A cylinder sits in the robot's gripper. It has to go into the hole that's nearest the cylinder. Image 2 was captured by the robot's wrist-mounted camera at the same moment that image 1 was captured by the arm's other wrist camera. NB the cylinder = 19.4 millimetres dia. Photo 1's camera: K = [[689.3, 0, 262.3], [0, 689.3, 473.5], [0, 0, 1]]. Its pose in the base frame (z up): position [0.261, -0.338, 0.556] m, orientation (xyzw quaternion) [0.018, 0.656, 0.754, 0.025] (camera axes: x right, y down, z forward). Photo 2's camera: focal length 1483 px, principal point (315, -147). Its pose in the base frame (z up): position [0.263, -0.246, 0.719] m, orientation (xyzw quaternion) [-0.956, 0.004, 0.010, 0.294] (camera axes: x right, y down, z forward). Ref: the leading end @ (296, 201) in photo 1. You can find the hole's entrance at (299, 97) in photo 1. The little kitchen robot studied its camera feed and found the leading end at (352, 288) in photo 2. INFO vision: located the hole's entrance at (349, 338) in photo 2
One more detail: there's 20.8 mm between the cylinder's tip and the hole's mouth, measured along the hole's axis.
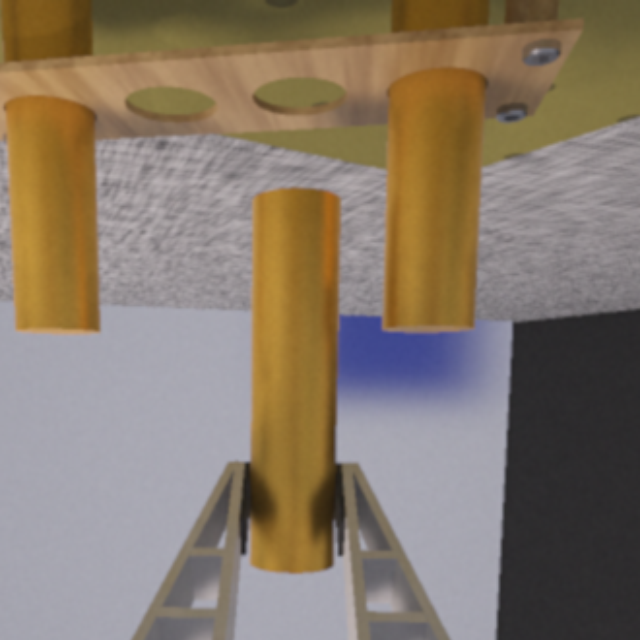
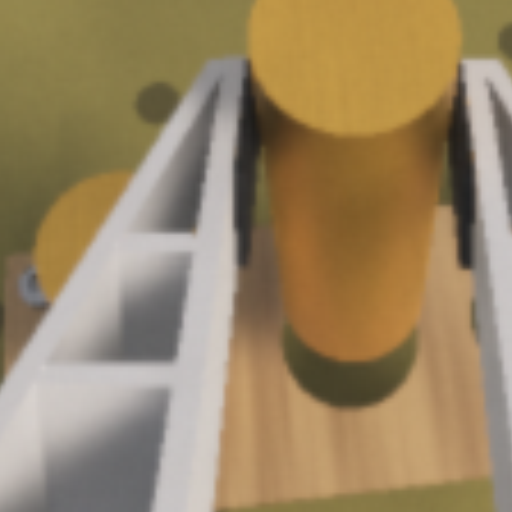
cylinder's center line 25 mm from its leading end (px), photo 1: (295, 318)
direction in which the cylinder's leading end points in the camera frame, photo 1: [0.01, -0.99, -0.11]
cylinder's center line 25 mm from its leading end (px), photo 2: (352, 229)
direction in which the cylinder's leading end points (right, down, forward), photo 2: [0.02, 0.54, 0.84]
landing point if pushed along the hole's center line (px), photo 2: (352, 333)
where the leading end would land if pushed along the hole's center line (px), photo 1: (297, 99)
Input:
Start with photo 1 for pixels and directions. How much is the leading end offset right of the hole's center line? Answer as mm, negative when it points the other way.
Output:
-0.4
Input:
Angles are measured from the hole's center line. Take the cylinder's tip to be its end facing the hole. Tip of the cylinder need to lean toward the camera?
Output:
Yes
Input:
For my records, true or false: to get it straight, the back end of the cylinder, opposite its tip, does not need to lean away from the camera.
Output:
False
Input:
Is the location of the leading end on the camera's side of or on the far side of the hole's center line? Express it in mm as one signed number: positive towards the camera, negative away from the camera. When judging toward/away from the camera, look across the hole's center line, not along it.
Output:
-0.7
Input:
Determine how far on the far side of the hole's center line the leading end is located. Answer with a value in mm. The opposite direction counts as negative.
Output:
0.7
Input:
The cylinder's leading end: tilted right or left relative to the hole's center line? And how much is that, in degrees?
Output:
0.1 degrees right
